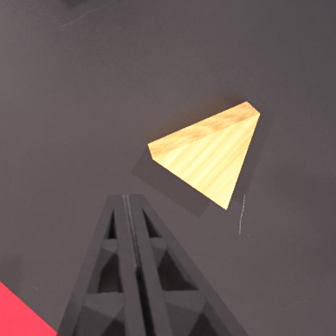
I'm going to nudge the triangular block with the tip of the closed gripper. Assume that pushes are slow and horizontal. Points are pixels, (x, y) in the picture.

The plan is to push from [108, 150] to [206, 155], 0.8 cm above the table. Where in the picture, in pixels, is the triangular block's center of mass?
[207, 154]

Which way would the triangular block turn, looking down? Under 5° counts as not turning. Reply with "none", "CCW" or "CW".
none
